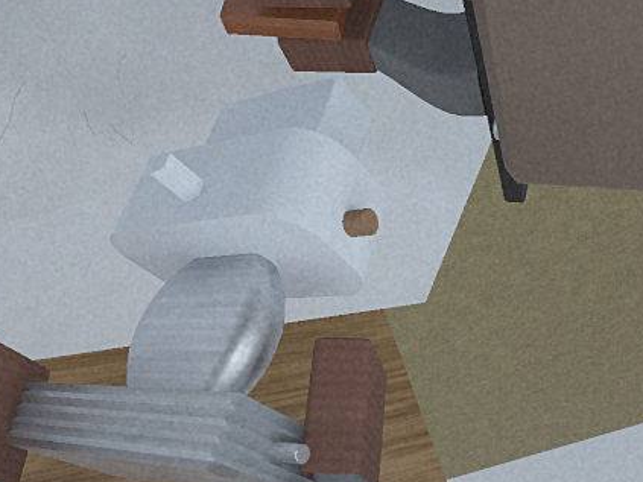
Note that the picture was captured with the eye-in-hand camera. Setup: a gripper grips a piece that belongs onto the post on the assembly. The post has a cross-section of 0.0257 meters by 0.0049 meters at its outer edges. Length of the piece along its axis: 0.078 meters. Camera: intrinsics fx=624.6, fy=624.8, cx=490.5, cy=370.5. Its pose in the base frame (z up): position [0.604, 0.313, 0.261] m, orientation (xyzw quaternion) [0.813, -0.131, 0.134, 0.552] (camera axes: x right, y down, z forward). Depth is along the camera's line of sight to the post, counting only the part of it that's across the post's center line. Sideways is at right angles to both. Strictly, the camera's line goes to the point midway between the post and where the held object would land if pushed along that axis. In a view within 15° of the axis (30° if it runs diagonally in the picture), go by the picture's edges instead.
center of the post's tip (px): x=280, y=32
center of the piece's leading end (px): x=296, y=110
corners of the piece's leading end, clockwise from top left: x=221, y=103, x=340, y=74, x=373, y=118, x=259, y=141
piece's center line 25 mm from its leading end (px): x=256, y=209
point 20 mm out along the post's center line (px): x=262, y=103
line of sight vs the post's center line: 45°
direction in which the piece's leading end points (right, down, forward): [0.20, -0.91, 0.35]
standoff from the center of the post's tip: 20 mm
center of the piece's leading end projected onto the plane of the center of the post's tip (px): x=312, y=38
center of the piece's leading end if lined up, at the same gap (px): x=262, y=105

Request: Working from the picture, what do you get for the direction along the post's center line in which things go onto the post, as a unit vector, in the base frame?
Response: [0.42, 0.00, -0.91]

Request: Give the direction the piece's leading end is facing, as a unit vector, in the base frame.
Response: [0.54, -0.01, -0.84]

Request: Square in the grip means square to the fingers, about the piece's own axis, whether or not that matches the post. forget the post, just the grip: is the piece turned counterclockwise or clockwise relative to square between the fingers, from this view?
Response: counterclockwise

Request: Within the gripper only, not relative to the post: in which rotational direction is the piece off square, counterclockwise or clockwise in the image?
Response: Counterclockwise

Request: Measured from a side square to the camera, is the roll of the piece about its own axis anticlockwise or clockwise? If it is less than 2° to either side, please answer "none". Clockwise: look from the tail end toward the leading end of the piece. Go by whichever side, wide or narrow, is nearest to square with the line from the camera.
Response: clockwise

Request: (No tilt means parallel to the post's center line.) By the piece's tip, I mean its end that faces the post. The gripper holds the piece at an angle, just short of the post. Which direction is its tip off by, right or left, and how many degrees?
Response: Right, 7 degrees

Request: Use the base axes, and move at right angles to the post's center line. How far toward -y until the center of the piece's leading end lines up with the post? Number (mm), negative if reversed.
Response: -2

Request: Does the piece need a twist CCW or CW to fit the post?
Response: It needs a 25° twist CW.

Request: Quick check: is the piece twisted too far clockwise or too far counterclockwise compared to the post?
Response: counterclockwise
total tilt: 8°
